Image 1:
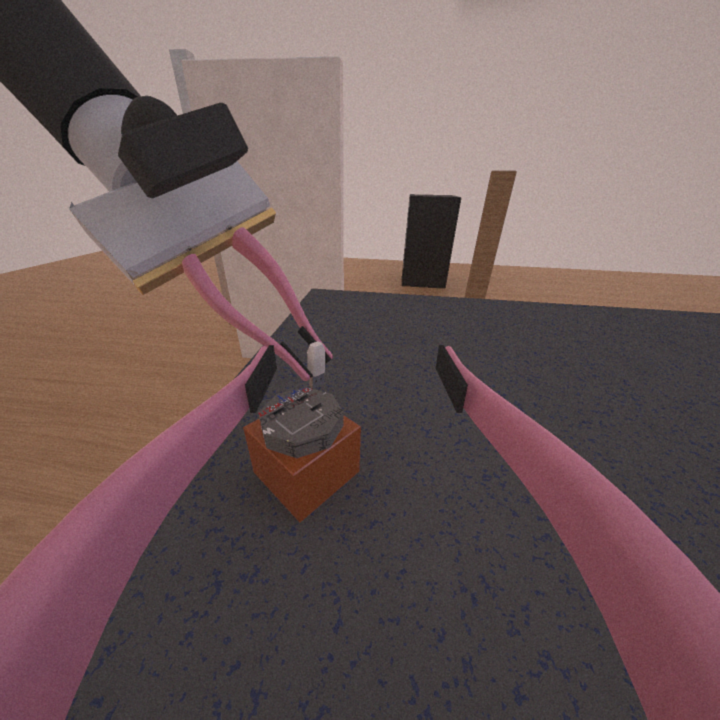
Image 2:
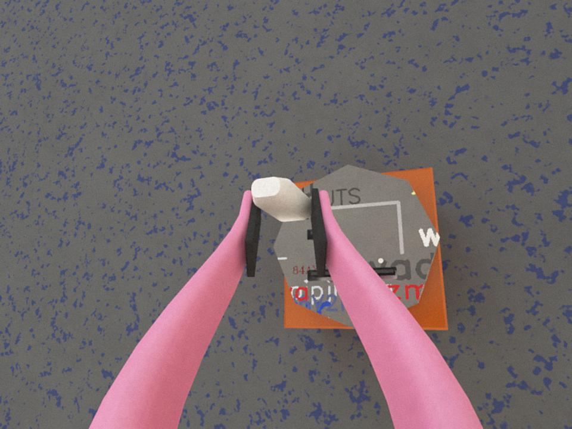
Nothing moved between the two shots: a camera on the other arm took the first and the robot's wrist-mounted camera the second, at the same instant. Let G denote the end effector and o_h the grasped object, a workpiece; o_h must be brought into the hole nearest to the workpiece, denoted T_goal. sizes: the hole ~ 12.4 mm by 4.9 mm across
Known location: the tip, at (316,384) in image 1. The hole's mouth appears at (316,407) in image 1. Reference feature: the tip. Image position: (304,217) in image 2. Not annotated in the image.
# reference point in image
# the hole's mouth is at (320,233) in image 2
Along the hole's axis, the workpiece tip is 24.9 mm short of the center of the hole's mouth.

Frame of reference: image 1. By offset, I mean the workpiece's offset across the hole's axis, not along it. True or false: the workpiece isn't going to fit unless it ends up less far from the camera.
False

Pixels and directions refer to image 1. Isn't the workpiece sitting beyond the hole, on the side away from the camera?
No

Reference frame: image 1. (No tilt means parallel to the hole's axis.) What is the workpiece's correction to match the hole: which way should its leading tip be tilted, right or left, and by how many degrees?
Right, 2 degrees

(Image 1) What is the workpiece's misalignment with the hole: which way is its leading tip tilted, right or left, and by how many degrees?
Left, 2 degrees

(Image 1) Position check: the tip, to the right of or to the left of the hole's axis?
Right

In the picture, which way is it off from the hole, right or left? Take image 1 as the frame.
right
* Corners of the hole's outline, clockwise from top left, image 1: (309,409), (320,402), (323,405), (313,411)
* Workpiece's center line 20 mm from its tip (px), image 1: (316,364)
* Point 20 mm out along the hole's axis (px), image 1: (315,388)
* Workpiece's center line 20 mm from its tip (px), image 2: (286,203)
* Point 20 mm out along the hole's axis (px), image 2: (308,224)
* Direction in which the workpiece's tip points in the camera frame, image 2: [0.36, 0.25, 0.90]
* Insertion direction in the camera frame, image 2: [0.33, 0.24, 0.91]
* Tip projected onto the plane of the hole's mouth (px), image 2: (319,230)
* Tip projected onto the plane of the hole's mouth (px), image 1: (318,408)

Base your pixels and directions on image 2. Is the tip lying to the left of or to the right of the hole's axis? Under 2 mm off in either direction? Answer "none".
none
